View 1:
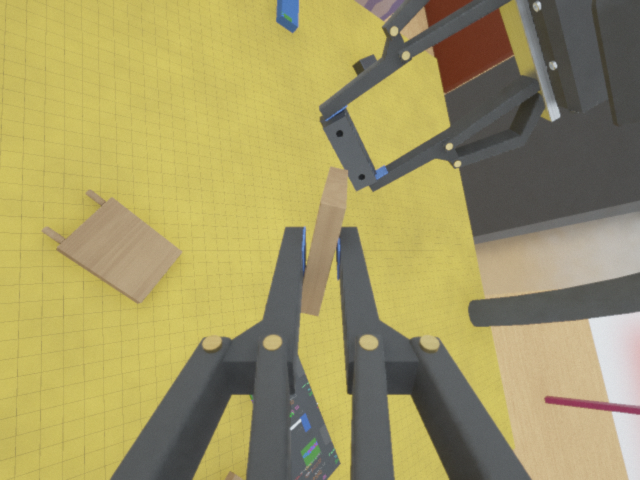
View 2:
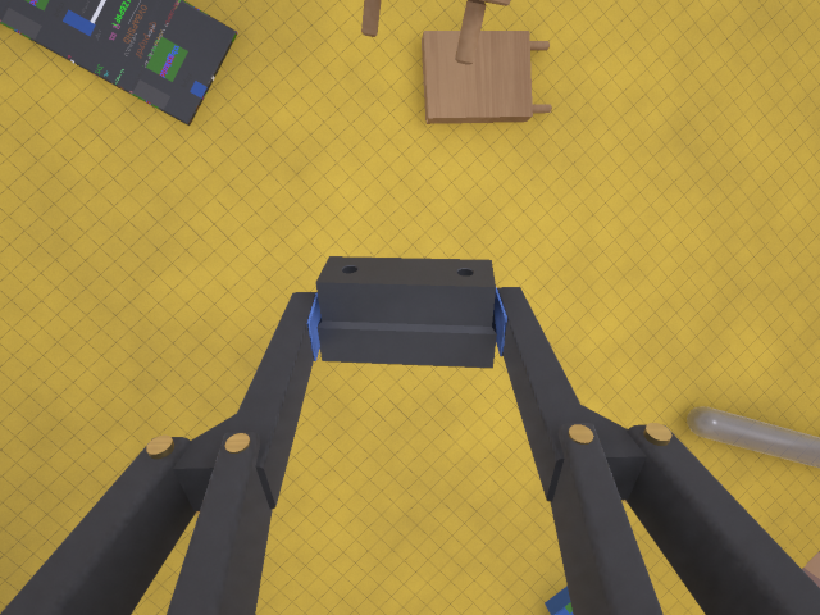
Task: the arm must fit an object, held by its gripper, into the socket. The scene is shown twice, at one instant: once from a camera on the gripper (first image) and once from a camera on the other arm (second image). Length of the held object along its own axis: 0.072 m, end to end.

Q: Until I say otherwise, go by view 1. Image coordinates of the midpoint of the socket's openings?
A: (351, 156)
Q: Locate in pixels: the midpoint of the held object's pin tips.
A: (330, 203)
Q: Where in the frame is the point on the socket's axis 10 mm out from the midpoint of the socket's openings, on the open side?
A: (352, 161)
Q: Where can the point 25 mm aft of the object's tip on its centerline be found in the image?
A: (327, 219)
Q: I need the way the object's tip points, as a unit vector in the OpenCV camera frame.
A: [0.08, -0.40, 0.91]
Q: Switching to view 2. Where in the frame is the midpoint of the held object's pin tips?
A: (412, 48)
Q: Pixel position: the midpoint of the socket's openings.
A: (406, 270)
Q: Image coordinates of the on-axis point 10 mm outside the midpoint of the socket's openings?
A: (406, 239)
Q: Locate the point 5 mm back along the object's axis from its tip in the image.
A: (416, 25)
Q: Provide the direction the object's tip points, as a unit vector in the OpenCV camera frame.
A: [-0.17, 0.81, 0.57]
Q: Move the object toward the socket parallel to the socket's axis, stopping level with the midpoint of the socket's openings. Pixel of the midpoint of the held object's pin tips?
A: (415, 246)
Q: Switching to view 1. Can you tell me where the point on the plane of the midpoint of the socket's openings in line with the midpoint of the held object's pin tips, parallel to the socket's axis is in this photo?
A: (328, 165)
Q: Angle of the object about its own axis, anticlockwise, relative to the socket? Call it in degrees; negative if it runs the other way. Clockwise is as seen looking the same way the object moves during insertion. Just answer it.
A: -40
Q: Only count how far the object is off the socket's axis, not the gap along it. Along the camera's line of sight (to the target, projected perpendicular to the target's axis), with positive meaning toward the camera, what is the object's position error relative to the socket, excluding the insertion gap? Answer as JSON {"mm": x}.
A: {"mm": -4.5}
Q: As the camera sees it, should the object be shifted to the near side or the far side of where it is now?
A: the near side
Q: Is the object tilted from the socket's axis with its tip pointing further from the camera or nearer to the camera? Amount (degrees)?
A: Further, 11 degrees
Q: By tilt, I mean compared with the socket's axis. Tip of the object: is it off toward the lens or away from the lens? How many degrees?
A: Away from the lens, 11°
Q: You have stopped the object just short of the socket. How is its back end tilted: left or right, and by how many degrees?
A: Left, 3°
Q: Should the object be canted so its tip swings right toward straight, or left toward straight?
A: Left
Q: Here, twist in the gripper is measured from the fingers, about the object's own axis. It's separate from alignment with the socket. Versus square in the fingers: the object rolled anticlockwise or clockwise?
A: Clockwise
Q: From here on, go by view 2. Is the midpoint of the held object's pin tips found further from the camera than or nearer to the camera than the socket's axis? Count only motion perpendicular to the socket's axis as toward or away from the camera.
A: Further
